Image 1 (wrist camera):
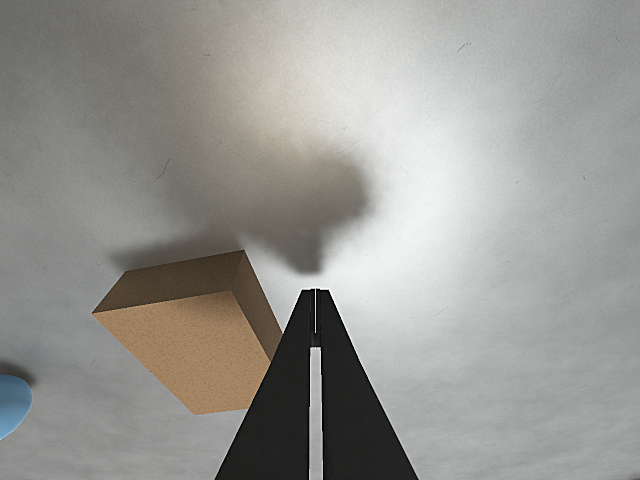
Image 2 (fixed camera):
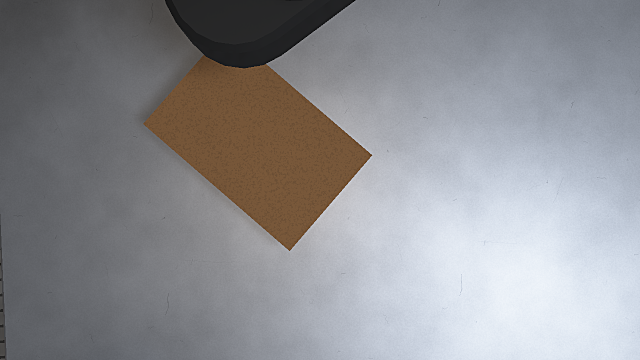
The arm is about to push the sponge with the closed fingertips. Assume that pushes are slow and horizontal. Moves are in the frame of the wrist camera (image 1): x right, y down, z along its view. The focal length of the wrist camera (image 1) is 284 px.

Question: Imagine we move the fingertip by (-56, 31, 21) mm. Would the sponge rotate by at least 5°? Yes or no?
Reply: No

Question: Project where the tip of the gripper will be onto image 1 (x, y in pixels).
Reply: (225, 339)

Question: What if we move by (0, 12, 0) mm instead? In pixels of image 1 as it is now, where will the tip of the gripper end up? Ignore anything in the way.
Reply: (315, 317)

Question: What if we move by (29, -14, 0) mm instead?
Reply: (367, 269)

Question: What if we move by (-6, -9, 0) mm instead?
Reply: (303, 278)

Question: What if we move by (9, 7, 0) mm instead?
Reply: (332, 308)

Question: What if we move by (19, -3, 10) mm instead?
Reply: (348, 287)
